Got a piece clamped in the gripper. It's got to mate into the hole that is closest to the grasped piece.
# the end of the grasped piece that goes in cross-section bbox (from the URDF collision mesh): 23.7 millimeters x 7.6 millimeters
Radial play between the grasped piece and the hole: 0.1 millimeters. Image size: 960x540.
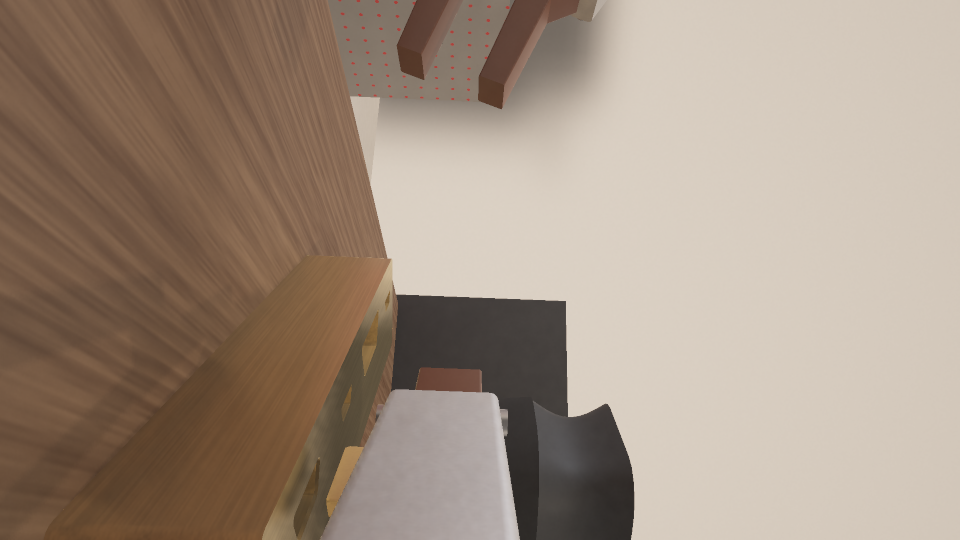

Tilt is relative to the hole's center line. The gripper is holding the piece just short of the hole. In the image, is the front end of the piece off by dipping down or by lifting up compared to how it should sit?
up

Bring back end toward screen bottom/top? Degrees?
Toward screen top, 2°

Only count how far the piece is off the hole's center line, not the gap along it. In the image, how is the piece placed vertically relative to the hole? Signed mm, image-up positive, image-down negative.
+4 mm

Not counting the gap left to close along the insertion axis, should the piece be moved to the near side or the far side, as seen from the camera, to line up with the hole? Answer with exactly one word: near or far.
near
